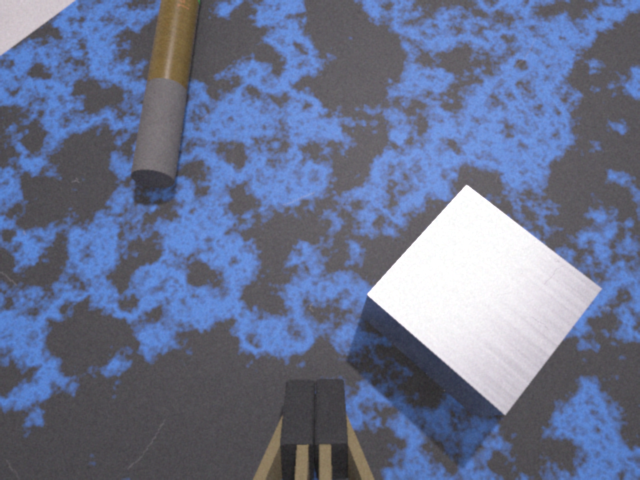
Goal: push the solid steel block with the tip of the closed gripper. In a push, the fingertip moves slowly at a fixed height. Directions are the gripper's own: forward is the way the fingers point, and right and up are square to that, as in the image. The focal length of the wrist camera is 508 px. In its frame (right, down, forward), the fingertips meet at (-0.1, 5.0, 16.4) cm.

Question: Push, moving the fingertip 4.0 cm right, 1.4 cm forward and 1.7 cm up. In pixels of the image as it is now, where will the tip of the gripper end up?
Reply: (433, 325)

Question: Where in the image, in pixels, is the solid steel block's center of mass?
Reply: (469, 303)

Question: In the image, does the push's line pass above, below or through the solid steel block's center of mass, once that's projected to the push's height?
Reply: Through it

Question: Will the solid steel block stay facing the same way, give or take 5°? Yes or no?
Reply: Yes

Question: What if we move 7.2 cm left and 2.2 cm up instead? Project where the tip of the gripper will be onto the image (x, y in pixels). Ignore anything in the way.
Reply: (83, 341)
